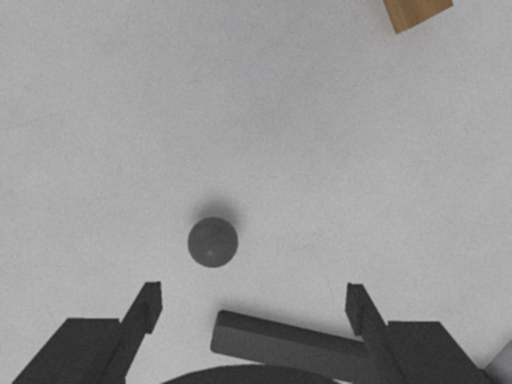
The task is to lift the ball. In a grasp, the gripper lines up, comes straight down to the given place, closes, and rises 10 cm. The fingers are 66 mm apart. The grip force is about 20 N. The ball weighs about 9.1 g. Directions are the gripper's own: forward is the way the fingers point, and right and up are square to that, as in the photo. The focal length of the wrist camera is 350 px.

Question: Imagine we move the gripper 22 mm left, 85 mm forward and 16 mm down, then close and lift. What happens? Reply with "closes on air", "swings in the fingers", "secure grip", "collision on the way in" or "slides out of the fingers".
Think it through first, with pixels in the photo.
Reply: Open fingertips: (163, 241) and (272, 242)
Their height above the table: 15 mm
Way in: clear.
The fingers overlap it by 16 mm from their tips.
Width at the pads: 30 mm
Once gripped, the pads press on it head-on.
Weight: about 9.1 g
Center of mass: (213, 242), 1 mm horizontally from the middle of where it's gripped
The pads can hold that.
Answer: secure grip
